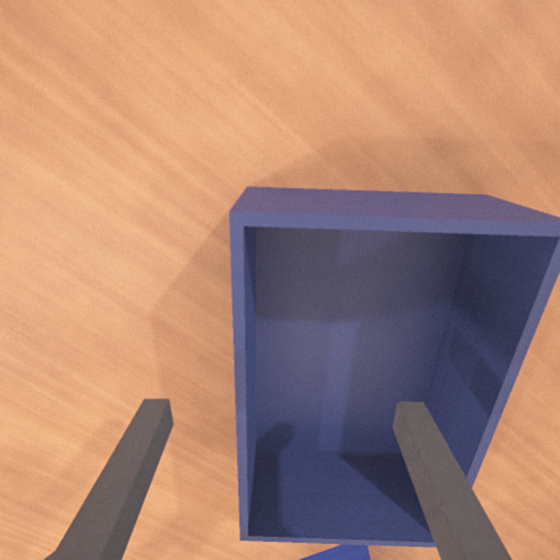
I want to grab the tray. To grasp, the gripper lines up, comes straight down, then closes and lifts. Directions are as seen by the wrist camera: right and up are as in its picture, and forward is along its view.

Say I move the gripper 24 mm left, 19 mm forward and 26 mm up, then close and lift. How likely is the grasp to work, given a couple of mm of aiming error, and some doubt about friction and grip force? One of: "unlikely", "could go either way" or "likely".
likely

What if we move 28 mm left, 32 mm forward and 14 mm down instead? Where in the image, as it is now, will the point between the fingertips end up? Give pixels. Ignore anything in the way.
[221, 416]

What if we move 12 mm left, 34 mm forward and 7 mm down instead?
[256, 399]
